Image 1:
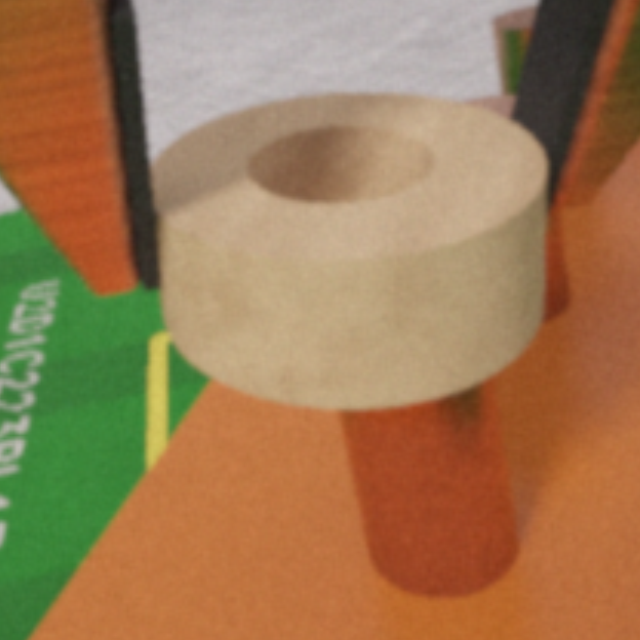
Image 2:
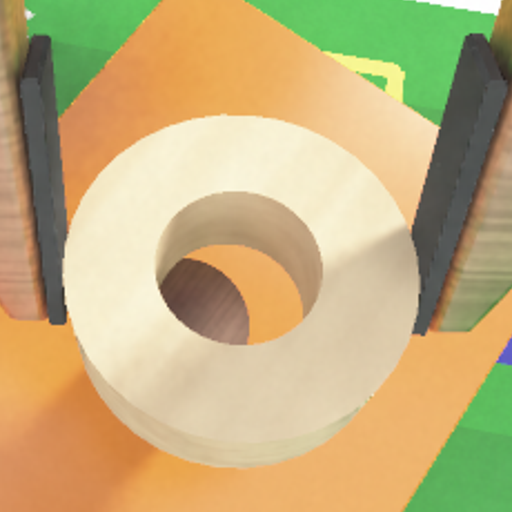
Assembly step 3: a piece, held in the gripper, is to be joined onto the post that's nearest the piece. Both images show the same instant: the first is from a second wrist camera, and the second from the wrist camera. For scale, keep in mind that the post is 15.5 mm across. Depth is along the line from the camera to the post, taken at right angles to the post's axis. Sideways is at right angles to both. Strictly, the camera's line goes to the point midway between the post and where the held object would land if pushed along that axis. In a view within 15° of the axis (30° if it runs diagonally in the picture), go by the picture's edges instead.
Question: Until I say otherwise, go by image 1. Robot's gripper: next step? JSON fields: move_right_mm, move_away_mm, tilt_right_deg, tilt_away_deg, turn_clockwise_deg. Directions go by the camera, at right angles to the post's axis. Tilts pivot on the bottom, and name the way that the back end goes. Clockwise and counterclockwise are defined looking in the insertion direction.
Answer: {"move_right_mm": 4.5, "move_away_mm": 2.1, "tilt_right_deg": -7, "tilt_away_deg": 4, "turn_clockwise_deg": 0}
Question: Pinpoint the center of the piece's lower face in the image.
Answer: (347, 293)
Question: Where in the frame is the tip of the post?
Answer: (397, 298)
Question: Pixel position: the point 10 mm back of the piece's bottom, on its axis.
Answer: (341, 197)
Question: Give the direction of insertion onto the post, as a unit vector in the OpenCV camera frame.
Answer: [0.23, 0.93, 0.30]
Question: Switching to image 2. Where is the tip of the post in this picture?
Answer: (182, 322)
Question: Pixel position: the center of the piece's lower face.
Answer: (228, 311)
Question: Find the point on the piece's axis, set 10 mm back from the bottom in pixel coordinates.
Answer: (235, 278)
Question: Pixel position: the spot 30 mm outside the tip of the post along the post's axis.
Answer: (224, 240)
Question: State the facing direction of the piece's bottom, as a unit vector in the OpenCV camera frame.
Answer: [0.07, 0.42, 0.90]
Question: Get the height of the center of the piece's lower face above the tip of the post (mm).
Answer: 2.5 mm
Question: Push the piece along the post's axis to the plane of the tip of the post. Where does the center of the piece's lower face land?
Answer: (225, 316)
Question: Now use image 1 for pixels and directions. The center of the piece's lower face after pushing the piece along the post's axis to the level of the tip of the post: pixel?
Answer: (351, 316)
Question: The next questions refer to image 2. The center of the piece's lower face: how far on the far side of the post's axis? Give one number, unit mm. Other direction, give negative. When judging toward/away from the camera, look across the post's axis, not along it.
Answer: +3.3
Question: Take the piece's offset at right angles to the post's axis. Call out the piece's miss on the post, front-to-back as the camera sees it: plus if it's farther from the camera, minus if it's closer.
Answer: +3.3 mm
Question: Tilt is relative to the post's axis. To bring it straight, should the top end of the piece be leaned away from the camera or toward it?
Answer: Lean it 2.0 degrees toward the camera.
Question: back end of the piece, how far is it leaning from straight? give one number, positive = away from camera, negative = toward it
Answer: +2.0°
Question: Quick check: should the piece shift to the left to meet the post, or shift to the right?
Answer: It should shift to the left.
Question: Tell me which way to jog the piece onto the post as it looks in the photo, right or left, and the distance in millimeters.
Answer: Left, 3.8 millimeters
